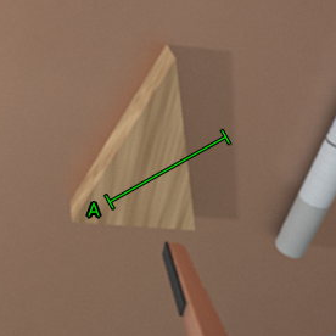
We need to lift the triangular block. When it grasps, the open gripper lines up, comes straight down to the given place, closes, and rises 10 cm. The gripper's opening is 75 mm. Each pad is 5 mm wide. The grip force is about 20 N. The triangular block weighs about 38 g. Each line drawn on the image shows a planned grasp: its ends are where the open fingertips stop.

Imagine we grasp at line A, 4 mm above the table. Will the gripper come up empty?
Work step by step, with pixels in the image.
Open fingertips: [109, 201] and [225, 136]
Way in: a finger hits the triangular block at [113, 220].
Answer: Yes
